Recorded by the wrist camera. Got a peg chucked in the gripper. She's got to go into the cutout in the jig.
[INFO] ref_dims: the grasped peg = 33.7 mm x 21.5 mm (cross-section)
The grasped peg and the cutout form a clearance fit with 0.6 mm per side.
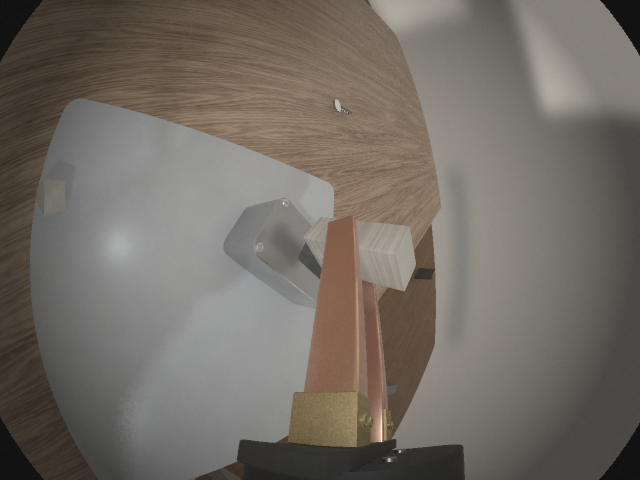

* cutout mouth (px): [315, 258]
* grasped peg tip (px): [322, 244]
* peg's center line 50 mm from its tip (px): [385, 256]
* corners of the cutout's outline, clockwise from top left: [309, 234], [330, 258], [321, 281], [297, 258]
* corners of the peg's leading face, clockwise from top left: [321, 216], [337, 249], [322, 270], [303, 237]
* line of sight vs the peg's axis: 50°
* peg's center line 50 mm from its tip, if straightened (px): [387, 242]
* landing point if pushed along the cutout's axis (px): [303, 244]

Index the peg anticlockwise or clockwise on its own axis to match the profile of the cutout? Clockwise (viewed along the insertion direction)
anticlockwise

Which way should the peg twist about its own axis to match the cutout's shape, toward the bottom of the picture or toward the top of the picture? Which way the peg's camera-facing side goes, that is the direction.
down

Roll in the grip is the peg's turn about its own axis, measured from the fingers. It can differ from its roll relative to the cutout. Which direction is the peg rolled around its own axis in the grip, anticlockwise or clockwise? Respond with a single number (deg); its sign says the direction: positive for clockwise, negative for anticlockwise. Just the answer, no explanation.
0

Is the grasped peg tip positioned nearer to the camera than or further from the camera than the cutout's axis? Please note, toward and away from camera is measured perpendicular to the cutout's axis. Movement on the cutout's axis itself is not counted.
nearer

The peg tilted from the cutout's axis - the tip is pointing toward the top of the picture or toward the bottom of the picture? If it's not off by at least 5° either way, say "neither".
up

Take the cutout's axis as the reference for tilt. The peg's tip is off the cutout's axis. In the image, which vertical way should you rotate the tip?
Down
